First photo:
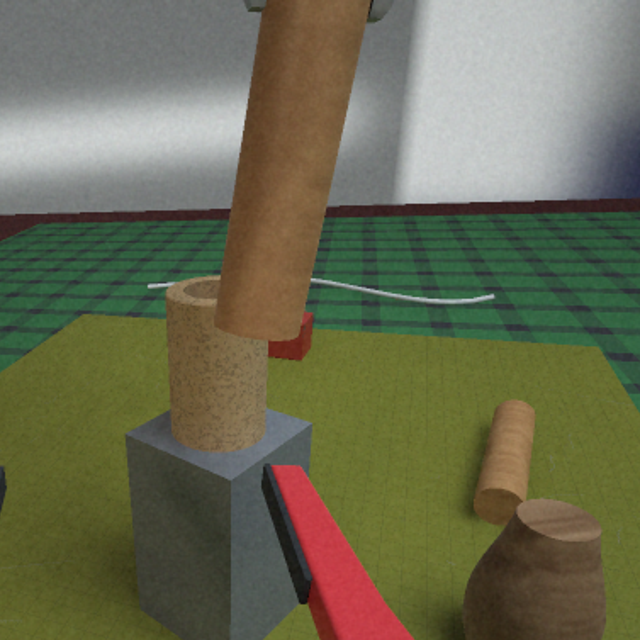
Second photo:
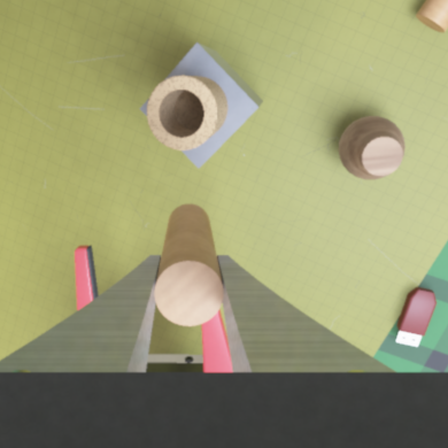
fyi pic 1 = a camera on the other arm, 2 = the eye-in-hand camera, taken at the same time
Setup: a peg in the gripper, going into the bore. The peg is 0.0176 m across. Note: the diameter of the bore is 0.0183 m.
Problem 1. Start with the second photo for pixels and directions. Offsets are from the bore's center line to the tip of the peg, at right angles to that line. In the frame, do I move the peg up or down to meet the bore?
up
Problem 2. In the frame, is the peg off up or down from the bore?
down
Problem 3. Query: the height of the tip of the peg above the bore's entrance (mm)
4 mm
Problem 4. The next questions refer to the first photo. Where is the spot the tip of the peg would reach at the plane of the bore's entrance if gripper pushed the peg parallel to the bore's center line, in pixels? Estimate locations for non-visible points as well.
(255, 345)
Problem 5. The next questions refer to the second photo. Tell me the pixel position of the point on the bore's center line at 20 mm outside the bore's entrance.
(171, 117)
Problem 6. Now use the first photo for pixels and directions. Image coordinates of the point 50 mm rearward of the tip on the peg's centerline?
(306, 52)
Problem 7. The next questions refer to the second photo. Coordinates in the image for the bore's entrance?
(181, 113)
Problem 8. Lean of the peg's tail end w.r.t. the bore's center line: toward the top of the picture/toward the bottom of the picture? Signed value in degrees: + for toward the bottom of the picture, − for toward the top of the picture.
-4
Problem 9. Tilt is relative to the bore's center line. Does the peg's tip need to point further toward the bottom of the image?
No
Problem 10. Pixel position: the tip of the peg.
(189, 224)
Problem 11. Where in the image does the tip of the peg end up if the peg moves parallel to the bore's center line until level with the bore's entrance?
(190, 222)
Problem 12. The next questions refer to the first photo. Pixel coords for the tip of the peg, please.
(255, 327)
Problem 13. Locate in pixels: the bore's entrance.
(216, 288)
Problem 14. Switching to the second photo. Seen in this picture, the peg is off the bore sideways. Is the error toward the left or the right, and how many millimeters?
Toward the right, 4 mm
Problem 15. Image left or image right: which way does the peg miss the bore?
Image right
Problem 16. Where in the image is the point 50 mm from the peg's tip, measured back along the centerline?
(189, 256)
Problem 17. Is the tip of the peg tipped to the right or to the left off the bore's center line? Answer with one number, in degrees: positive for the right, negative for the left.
-10
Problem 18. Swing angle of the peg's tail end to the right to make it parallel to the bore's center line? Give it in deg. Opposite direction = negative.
-10
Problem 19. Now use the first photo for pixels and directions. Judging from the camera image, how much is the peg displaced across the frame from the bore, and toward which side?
9 mm toward the right
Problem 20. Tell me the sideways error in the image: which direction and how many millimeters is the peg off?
Right, 9 mm
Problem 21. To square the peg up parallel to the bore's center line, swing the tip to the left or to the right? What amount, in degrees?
Right, 9 degrees
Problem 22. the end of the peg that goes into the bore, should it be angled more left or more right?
right
